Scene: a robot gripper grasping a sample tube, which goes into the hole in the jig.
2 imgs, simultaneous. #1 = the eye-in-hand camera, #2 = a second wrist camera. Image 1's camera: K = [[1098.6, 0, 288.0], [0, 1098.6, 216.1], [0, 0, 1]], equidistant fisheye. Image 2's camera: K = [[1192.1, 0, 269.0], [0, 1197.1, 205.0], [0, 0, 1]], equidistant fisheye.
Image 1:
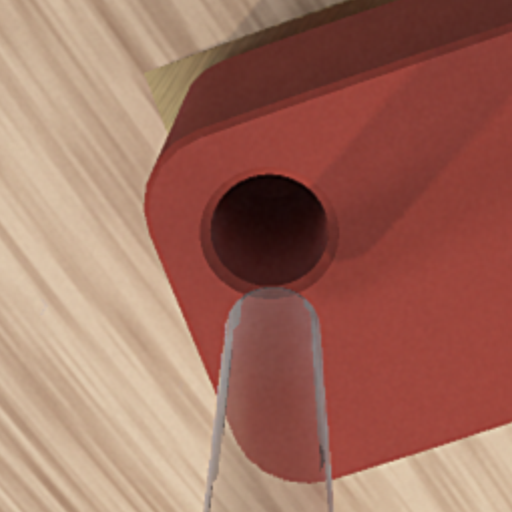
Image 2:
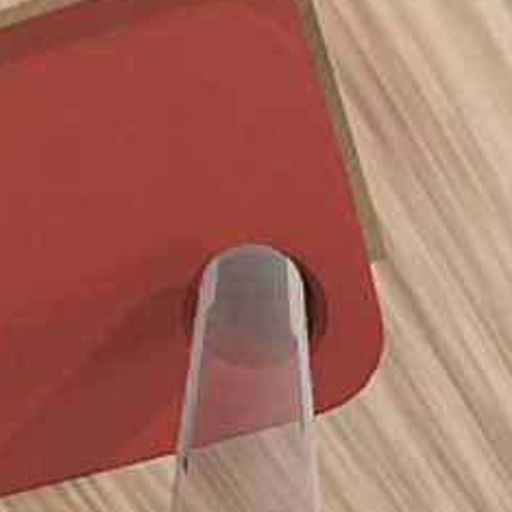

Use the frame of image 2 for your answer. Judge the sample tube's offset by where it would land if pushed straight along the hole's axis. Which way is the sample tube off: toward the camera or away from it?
Toward the camera, 7.6 mm.
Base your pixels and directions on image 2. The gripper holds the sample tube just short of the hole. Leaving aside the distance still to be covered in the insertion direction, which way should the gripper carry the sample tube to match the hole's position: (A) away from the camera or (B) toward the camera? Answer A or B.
A
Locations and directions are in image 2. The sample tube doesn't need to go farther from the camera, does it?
Yes, it does.
